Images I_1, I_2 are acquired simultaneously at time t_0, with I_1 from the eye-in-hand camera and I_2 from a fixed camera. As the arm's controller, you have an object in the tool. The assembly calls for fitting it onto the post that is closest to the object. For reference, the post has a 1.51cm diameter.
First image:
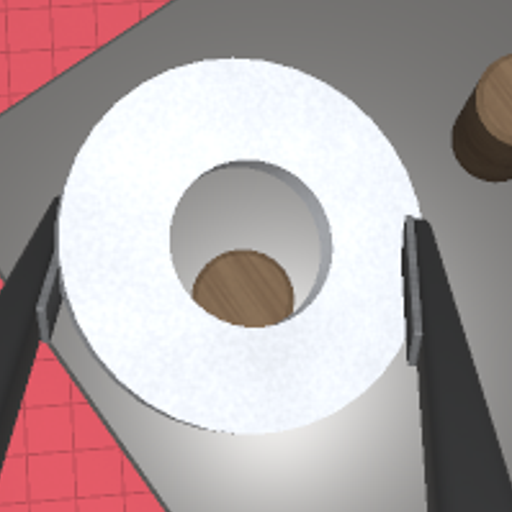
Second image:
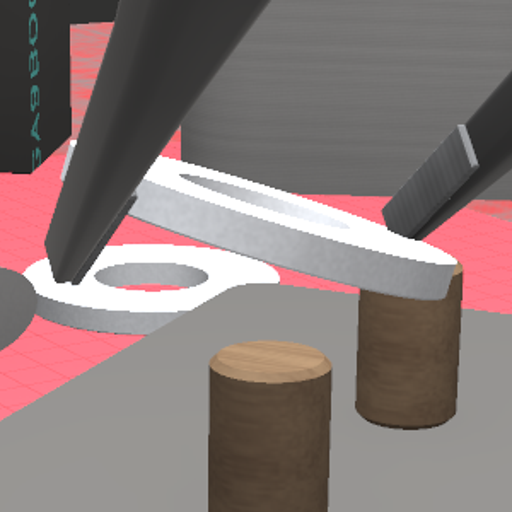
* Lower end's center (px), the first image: (243, 248)
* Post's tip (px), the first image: (242, 299)
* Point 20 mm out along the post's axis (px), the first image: (238, 278)
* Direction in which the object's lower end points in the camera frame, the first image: [-0.34, 0.11, 0.93]
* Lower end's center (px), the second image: (254, 237)
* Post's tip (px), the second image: (270, 356)
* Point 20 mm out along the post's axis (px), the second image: (273, 195)
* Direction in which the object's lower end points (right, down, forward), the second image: [-0.30, 0.94, 0.19]
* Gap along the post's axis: 1.37 cm
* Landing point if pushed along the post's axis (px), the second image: (252, 345)
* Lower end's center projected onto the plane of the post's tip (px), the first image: (245, 264)
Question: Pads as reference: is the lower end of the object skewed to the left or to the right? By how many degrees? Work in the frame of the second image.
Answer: 18° left
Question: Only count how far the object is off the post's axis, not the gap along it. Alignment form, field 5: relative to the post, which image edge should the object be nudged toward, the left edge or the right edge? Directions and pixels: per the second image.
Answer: Right edge
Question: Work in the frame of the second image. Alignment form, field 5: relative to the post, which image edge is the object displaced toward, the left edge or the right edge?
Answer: Left edge
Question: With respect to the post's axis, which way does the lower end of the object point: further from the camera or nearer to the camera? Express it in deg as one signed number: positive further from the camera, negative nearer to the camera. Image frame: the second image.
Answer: -8
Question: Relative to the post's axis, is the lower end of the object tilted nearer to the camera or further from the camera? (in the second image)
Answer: Nearer
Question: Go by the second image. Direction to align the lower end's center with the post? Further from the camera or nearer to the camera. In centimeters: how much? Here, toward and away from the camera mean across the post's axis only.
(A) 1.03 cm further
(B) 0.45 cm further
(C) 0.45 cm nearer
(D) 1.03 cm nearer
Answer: C
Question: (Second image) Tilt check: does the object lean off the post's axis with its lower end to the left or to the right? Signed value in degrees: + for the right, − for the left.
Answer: -16
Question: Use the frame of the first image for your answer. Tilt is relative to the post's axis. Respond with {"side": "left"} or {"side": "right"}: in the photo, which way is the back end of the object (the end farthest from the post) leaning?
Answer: {"side": "right"}
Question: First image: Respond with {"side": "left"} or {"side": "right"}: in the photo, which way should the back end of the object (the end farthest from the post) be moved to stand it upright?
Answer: {"side": "left"}
